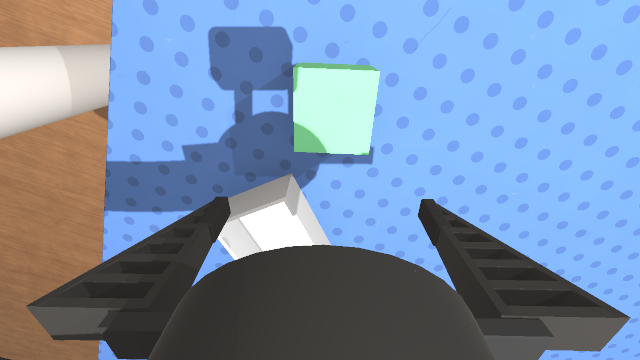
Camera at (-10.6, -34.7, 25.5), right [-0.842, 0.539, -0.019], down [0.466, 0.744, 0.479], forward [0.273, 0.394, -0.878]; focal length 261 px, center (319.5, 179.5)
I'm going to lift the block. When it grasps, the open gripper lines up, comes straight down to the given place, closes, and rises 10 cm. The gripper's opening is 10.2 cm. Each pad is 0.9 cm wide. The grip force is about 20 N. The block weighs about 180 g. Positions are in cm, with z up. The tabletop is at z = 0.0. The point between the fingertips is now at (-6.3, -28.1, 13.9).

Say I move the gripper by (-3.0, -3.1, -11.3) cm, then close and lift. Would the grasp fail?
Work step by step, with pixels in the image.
Open fingertips: (274, 88) and (395, 89)
Their height above the table: 2.5 cm
Way in: clear.
The fingers overlap it by 2.1 cm from their tips.
Width at the pads: 6.4 cm
Once gripped, the pads press on it head-on.
Weight: about 180 g
Center of mass: (333, 107), 1.6 cm horizontally from the middle of where it's gripped
The pads can hold that.
Answer: No.

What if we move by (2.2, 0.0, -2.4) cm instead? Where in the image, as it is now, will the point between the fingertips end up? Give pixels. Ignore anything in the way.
(294, 200)

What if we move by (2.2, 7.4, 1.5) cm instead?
(356, 319)

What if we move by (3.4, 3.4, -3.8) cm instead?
(309, 229)

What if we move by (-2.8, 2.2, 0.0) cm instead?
(388, 212)

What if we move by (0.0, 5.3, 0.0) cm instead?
(369, 266)

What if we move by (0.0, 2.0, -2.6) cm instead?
(340, 205)

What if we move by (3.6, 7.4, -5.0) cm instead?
(335, 252)

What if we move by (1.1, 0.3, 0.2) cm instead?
(310, 221)
